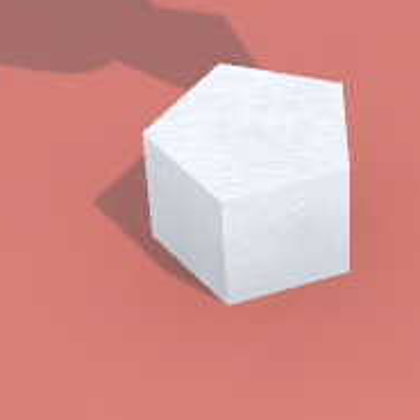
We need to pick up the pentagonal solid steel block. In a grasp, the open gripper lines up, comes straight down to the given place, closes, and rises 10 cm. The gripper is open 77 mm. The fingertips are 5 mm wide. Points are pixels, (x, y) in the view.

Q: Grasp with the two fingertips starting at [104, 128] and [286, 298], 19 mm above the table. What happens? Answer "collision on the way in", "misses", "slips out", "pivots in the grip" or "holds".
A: holds
